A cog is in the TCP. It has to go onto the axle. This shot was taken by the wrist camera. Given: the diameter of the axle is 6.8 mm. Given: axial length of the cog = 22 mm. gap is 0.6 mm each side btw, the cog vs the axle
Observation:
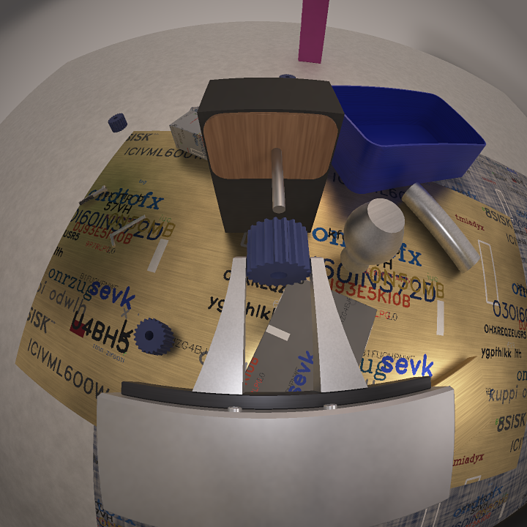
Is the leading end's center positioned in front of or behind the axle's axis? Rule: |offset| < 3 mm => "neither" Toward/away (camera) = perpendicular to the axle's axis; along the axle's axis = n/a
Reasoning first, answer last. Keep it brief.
Leading end at [277, 234], axle at [279, 209]
Gap along the axis ≈ 15.2 mm
Pushed straight on, it lands at [276, 209]
Its miss has a component of 0.3 px away from the viewer
Scale that way ≈ 1.12 px/mm
Offset = 0.3 / 1.12 = 0.3 mm
=> neither
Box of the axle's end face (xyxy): [272, 205, 285, 213]
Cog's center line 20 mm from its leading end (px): [278, 271]
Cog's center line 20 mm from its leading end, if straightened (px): [278, 271]
